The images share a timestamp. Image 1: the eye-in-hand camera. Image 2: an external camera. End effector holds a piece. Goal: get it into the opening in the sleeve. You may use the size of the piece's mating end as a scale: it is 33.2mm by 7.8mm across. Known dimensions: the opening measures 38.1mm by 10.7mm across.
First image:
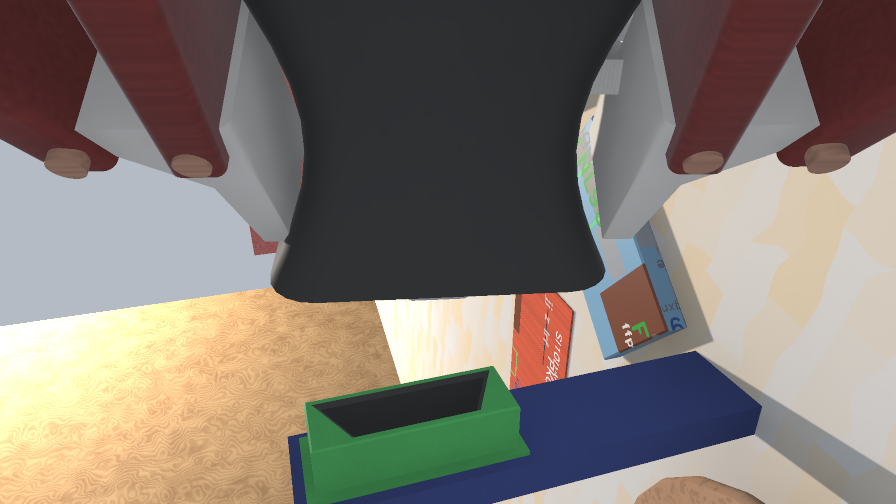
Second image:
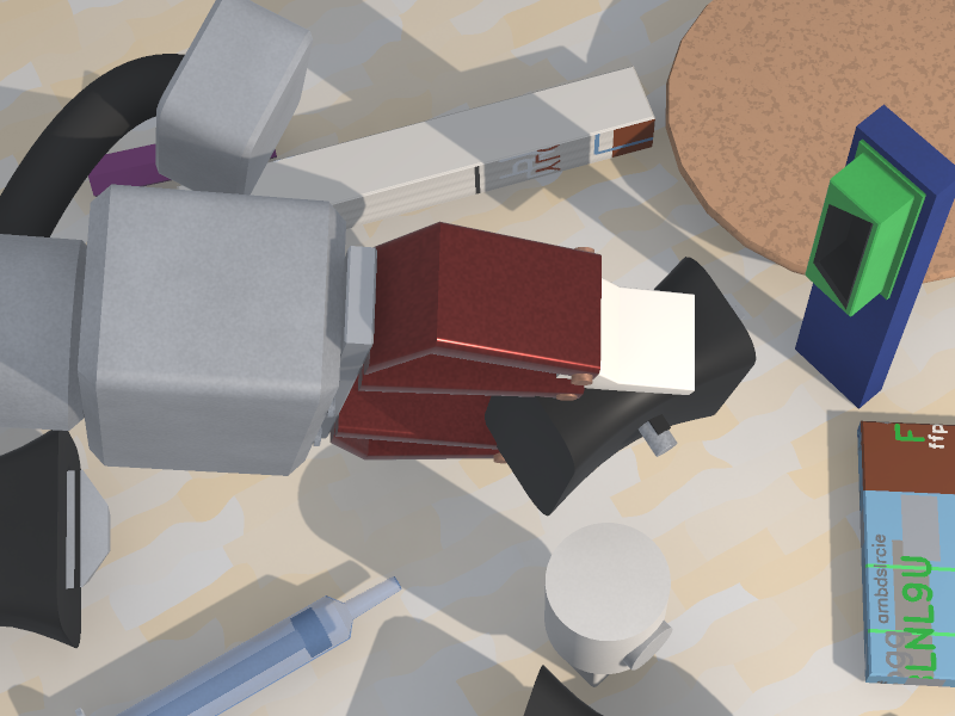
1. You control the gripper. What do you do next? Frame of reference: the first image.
Tilt the piece's tail end 7.8 degrees farther from the camera, pivoting on its tip. Twist it 11.5 degrees counterclockwise, as seen from its tail end. Move the piece 6 mm left and 4 mm farther from the camera. Then slide it straight in.
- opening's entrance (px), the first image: (411, 404)
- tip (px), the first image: (437, 294)
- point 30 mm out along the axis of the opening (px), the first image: (405, 282)
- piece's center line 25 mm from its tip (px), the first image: (439, 176)
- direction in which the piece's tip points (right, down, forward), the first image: [-0.02, 0.84, 0.54]
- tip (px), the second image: (735, 318)
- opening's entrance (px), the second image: (839, 251)
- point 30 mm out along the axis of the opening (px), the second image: (749, 324)
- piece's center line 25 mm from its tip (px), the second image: (648, 369)
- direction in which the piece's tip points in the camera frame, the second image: [0.84, -0.49, 0.24]
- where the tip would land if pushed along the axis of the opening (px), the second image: (822, 248)
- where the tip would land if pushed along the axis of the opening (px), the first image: (439, 414)
